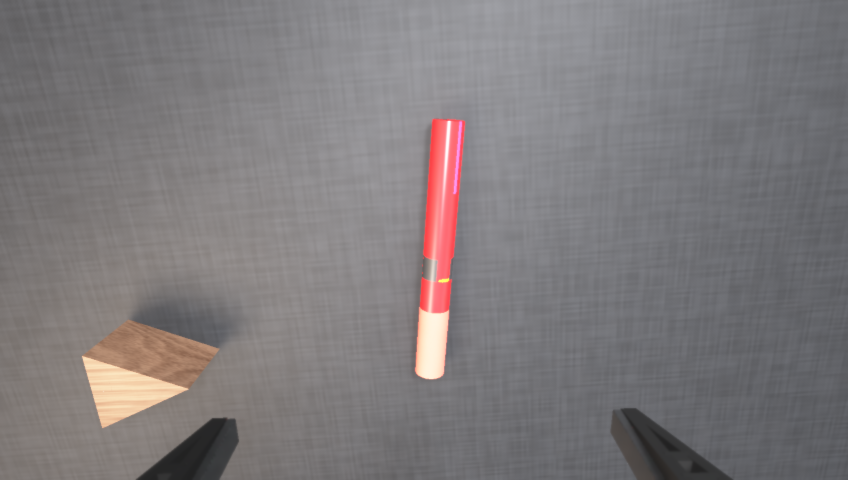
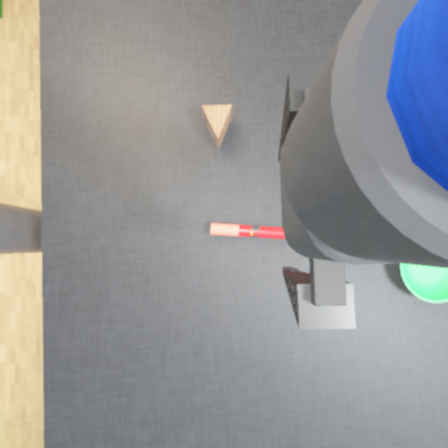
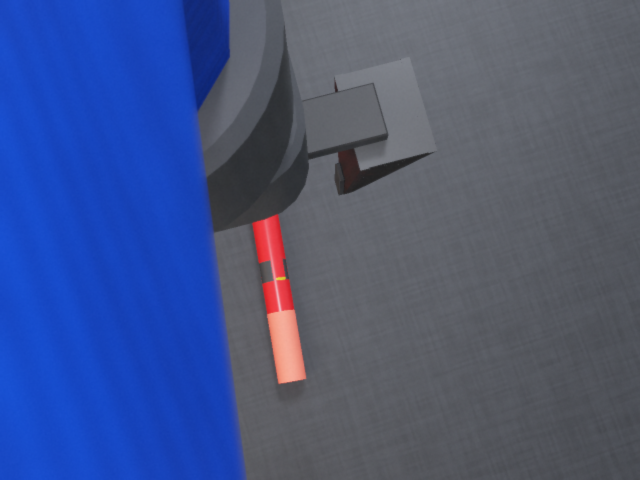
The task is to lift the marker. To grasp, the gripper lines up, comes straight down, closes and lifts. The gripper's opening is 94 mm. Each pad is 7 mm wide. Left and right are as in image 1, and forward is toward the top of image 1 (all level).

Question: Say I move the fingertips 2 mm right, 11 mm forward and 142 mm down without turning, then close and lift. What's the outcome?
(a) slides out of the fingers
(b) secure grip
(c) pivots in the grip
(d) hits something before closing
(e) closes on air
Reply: b

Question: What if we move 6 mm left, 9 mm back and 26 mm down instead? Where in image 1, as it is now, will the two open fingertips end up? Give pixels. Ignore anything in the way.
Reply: [250, 397] and [555, 390]
